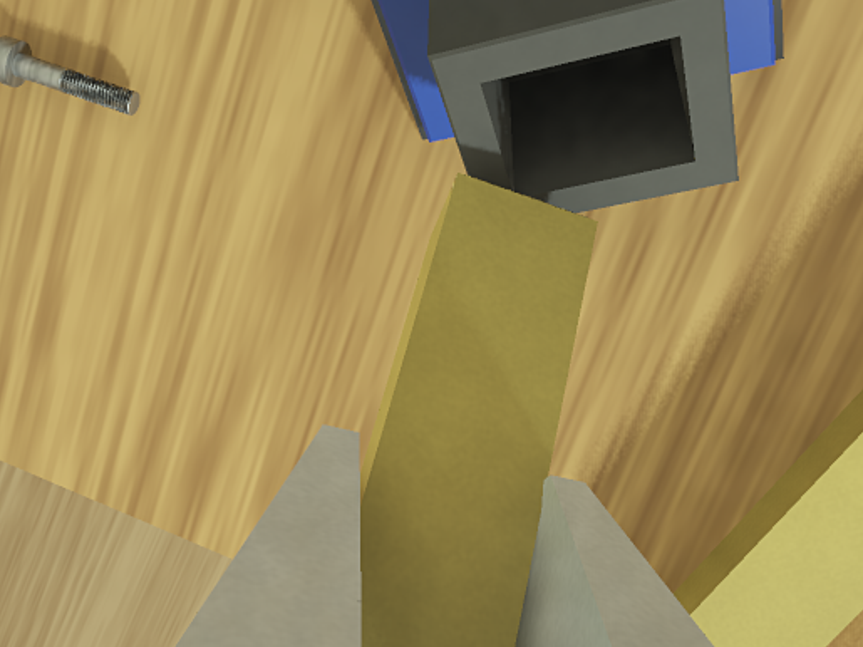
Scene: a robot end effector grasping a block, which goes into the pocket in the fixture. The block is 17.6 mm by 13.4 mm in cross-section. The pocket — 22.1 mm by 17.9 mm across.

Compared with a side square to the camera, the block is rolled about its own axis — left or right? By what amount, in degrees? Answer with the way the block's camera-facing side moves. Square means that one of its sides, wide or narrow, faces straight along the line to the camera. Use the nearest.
9° right
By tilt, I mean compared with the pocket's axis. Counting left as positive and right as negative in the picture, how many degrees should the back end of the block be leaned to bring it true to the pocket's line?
-13°
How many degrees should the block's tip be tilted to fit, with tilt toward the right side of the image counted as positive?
-13°
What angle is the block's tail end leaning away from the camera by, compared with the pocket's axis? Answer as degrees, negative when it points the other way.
5
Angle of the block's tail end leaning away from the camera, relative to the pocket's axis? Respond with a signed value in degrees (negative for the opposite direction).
5
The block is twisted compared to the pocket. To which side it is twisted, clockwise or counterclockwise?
Clockwise
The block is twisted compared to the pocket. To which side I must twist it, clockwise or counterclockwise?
Counterclockwise
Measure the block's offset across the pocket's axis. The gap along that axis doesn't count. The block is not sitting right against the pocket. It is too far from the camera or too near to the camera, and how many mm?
Too far from the camera, by 10.7 mm.
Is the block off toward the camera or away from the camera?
away from the camera
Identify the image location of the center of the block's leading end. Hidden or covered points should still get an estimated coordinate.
(511, 224)
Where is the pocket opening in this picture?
(591, 123)
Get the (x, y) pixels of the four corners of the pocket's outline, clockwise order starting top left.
(480, 83), (680, 35), (695, 161), (514, 198)
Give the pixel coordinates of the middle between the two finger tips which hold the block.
(433, 507)
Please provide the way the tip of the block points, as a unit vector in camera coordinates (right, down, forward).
[0.24, -0.83, 0.50]
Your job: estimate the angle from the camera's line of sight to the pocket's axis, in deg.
38
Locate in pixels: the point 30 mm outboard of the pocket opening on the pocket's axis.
(614, 315)
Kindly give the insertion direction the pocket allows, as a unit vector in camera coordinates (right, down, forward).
[0.04, -0.78, 0.62]
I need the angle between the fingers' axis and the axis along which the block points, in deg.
31
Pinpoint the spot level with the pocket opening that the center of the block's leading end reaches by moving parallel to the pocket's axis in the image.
(510, 201)
